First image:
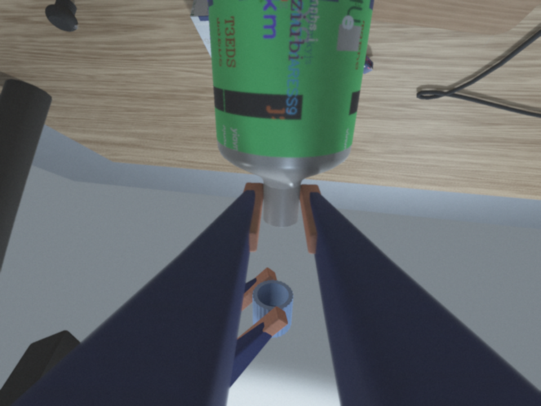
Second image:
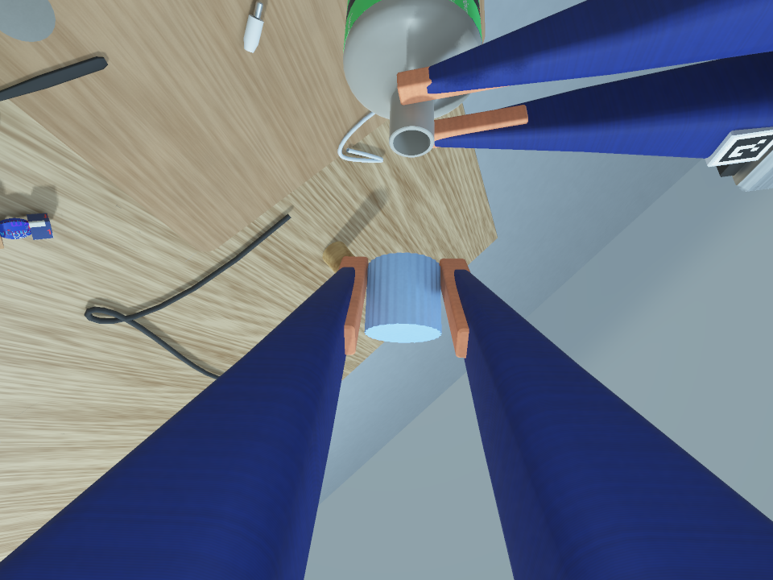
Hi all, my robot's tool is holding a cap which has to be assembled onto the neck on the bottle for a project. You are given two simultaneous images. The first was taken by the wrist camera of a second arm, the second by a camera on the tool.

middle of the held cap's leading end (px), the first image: (272, 294)
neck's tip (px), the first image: (280, 218)
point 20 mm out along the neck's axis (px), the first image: (279, 254)
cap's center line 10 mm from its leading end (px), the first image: (272, 307)
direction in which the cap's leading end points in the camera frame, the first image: [0.02, -0.89, -0.46]
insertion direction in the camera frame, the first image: [0.02, -0.89, -0.46]
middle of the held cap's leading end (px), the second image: (403, 268)
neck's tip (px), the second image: (411, 143)
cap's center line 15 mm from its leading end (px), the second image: (403, 316)
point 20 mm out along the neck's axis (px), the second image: (411, 192)
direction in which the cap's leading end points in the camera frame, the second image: [0.03, -0.94, 0.35]
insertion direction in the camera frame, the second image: [0.03, -0.94, 0.35]
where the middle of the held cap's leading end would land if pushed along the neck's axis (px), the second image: (405, 139)
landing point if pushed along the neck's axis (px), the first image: (275, 216)
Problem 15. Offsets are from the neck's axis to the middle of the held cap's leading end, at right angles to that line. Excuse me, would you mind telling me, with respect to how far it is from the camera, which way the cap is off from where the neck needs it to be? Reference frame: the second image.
Too near the camera
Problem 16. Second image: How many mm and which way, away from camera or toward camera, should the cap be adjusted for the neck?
2.0 mm away from the camera.
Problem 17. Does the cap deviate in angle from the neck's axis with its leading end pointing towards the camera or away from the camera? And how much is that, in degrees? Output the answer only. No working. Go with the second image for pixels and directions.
0°
